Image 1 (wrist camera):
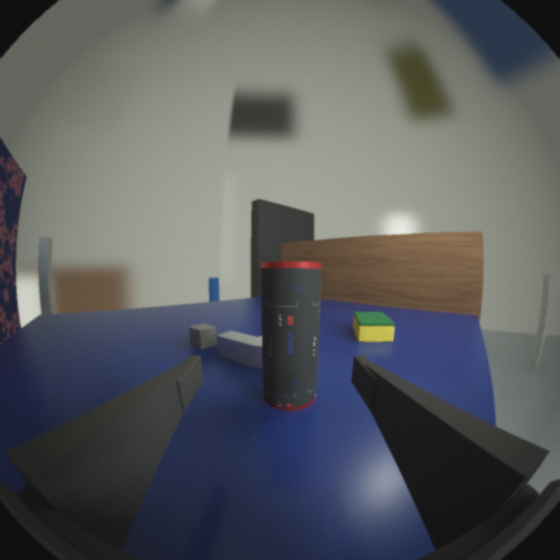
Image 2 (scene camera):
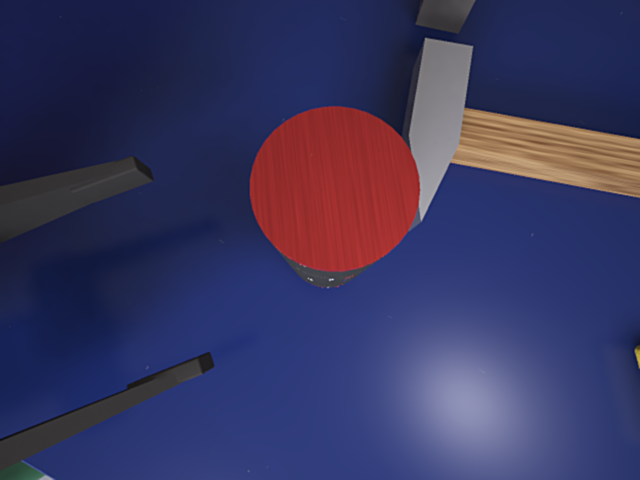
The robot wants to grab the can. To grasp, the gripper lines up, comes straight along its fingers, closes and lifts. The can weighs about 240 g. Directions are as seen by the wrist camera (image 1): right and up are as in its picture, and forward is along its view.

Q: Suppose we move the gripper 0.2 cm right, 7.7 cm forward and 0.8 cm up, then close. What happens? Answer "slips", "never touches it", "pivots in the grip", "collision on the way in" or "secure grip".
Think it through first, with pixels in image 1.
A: Open fingertips: (230, 330) and (329, 330)
Their height above the table: 7.1 cm
Way in: clear.
The fingers overlap it by 2.7 cm from their tips.
Width at the pads: 5.2 cm
Once gripped, the pads press on it head-on.
Weight: about 240 g
Center of mass: (290, 335)
The pads can hold that.
Answer: secure grip

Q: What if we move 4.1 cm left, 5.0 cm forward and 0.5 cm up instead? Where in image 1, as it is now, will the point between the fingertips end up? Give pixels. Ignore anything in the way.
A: (228, 341)

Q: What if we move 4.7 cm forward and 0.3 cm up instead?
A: (278, 345)
